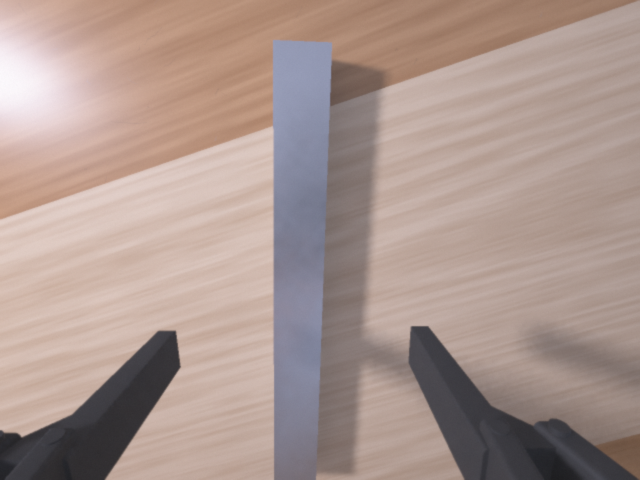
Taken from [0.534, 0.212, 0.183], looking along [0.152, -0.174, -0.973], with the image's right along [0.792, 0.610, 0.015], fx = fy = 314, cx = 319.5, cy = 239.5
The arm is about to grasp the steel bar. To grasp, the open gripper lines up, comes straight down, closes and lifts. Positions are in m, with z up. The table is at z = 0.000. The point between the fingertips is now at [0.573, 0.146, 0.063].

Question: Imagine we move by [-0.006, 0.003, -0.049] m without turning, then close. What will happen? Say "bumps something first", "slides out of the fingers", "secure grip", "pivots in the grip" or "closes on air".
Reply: secure grip

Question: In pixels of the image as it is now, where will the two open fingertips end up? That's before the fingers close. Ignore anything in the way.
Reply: [208, 291] and [379, 289]

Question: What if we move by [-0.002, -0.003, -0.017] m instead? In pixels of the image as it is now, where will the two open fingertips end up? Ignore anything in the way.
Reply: [186, 332] and [391, 328]

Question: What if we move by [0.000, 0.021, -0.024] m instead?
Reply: [222, 290] and [423, 287]

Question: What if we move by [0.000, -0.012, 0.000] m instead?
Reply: [163, 369] and [391, 364]
